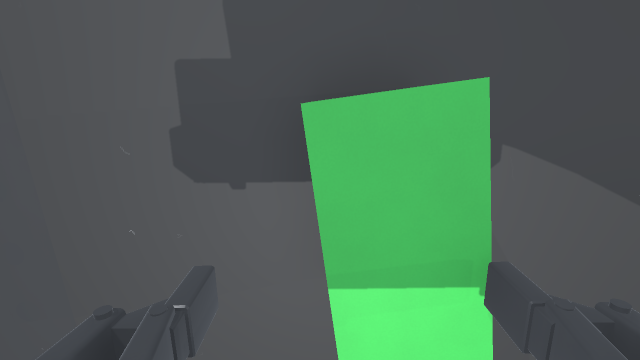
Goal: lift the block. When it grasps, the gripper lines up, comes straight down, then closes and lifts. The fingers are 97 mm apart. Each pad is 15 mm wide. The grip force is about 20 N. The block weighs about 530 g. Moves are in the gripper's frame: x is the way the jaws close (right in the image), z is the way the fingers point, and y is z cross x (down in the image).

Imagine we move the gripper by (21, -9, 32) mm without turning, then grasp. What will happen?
It's held firmly, and lifts cleanly.

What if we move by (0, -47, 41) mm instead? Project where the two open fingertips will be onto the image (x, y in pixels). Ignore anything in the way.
(236, 144) and (451, 140)

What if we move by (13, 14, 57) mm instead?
(275, 251) and (455, 248)

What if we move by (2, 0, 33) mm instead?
(242, 246) and (453, 243)

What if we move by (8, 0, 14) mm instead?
(248, 268) and (489, 265)
